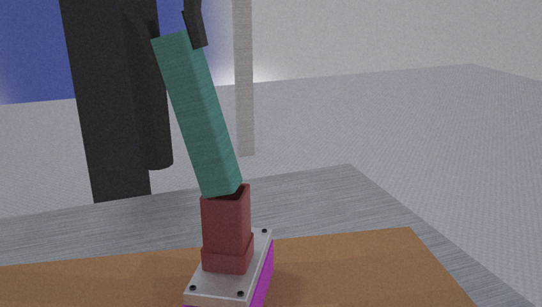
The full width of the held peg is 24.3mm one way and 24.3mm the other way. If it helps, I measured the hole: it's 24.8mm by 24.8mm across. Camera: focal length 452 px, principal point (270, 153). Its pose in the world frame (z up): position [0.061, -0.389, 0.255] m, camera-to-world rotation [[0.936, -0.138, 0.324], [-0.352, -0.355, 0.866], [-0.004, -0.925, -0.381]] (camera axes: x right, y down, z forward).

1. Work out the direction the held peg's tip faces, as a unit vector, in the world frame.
[0.21, -0.17, -0.96]
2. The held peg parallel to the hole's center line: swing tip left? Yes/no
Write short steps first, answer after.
Tip at (223, 188)
50 mm back along its center line: (202, 122)
If it were straight, that would be at (220, 121)
The difference has a component of 18.1 px left
At about 1.49 px/mm, that's 18.1 / 1.49 = 12.1 mm
Its top leans asin(12.1 / 50) = 14° that way, so its tip points right
Answer: Yes
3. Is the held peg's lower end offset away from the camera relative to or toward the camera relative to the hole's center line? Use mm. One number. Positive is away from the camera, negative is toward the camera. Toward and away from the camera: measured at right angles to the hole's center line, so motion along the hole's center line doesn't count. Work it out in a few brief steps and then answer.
Tip at (223, 188), hole at (225, 191)
Gap along the axis ≈ 5.4 mm
Pushed straight in, it lands at (223, 195)
Its miss has a component of 4.4 px toward the camera
Scale that way ≈ 0.64 px/mm
Offset = 4.4 / 0.64 = 6.9 mm
Answer: -6.9
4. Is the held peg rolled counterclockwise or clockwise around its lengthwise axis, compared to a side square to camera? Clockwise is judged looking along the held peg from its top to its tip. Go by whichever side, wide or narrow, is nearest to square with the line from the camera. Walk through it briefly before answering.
Across its tip, its midline runs from (207, 191) to (239, 186)
Square to the camera, that would run from (206, 194) to (239, 183)
So it's rolled about 25° clockwise
Answer: Clockwise
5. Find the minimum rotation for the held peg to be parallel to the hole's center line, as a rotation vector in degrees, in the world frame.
[10, 12, 0]
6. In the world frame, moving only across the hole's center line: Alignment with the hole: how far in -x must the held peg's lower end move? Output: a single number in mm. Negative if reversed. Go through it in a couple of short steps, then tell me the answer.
Move right ≈ 1.4 mm, along [0.97, -0.24, 0.00]
Move away from the camera ≈ 7.0 mm, along [0.24, 0.97, 0.00]
x: 1.4 × 0.97 + 7.0 × 0.24 = 3.0 mm
Answer: -3.0
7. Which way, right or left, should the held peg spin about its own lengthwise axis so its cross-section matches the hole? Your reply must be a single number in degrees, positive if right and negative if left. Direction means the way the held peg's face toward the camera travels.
1
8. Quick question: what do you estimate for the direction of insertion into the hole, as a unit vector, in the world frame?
[0.00, 0.00, -1.00]
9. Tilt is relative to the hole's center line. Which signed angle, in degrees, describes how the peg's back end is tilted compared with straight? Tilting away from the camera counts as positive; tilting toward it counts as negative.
+7°
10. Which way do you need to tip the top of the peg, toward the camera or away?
toward
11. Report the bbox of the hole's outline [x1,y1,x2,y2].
[203, 182, 246, 200]
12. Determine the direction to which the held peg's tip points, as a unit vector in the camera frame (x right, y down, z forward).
[0.26, 0.92, 0.28]
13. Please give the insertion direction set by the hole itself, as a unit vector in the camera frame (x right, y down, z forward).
[0.00, 0.92, 0.38]
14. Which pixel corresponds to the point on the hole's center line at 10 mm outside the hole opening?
(224, 178)
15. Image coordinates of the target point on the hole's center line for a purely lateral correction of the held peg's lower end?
(225, 184)
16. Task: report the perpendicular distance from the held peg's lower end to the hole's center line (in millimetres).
7.1 mm
